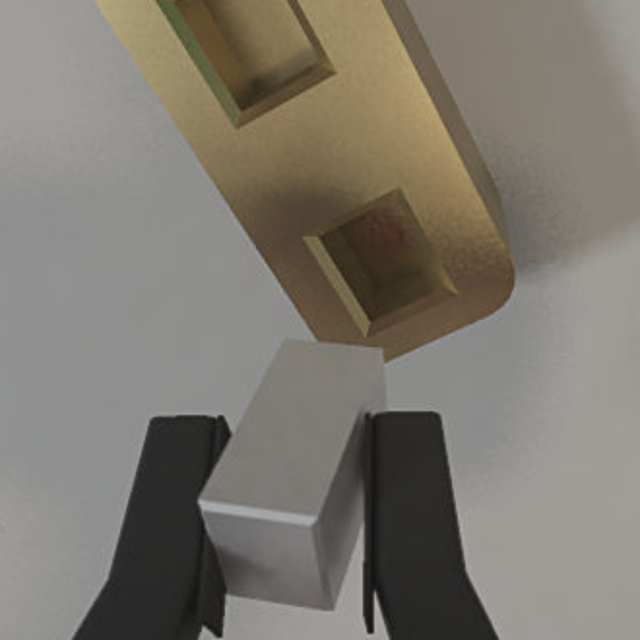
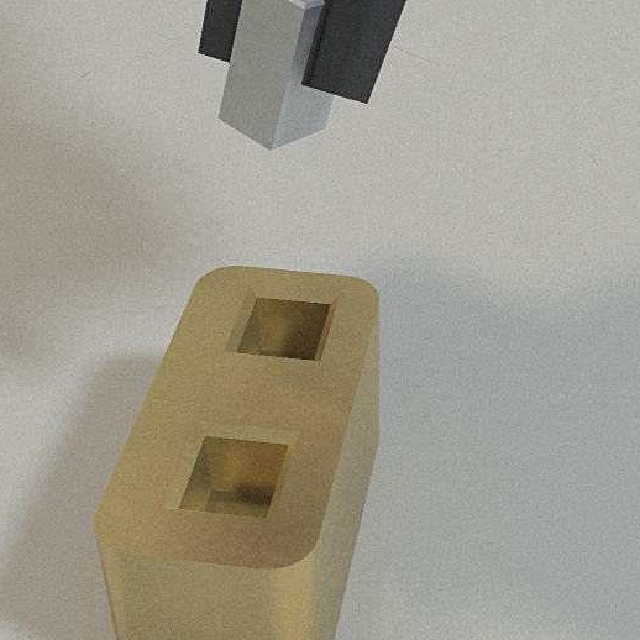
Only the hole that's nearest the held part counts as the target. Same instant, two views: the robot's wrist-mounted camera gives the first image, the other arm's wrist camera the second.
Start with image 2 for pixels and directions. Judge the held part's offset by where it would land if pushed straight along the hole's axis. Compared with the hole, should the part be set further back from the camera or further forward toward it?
Further back
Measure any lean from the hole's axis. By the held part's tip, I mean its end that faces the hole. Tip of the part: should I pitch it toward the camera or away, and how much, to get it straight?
Away, 1.6°
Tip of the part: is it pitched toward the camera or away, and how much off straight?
Toward, 1.6°
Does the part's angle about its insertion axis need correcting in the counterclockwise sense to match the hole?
Yes.
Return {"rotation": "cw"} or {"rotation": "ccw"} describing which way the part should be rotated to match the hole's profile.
{"rotation": "ccw"}
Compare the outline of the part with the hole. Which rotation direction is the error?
Clockwise
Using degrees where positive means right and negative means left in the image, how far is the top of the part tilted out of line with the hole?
14.9°
